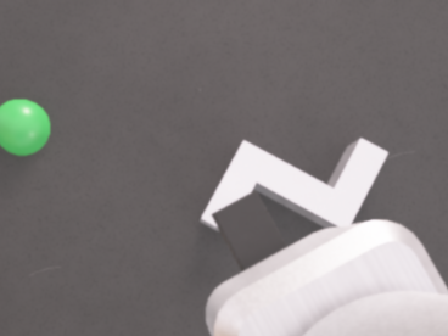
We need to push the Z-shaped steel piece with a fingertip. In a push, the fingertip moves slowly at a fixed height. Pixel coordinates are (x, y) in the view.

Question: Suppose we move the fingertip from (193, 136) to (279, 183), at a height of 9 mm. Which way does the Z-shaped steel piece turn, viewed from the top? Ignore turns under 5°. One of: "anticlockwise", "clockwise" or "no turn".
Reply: no turn

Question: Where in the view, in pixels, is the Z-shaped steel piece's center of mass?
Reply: (290, 188)

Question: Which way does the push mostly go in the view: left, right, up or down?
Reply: right
